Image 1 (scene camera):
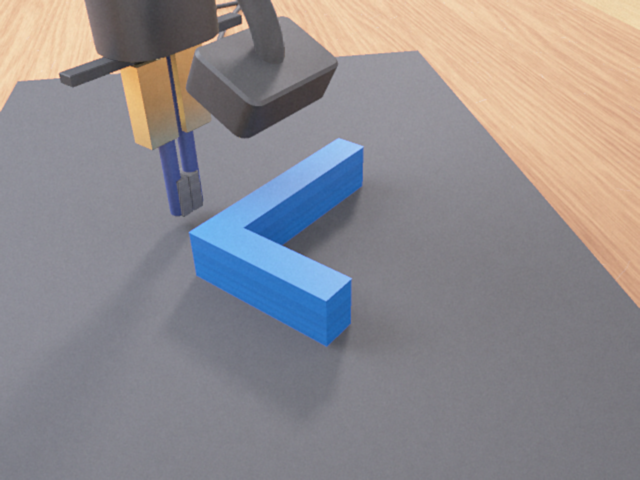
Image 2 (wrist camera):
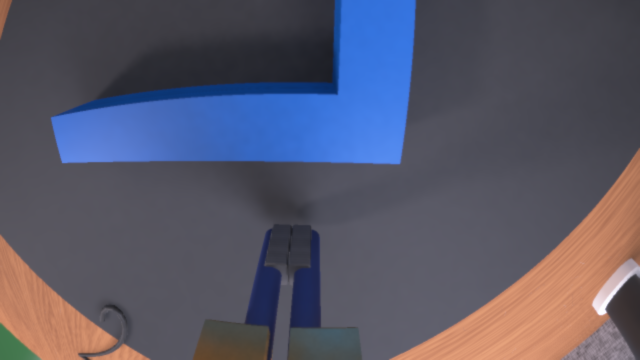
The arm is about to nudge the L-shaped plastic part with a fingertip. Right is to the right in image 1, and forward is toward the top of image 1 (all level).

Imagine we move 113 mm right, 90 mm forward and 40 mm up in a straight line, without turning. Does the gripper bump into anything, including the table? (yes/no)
no
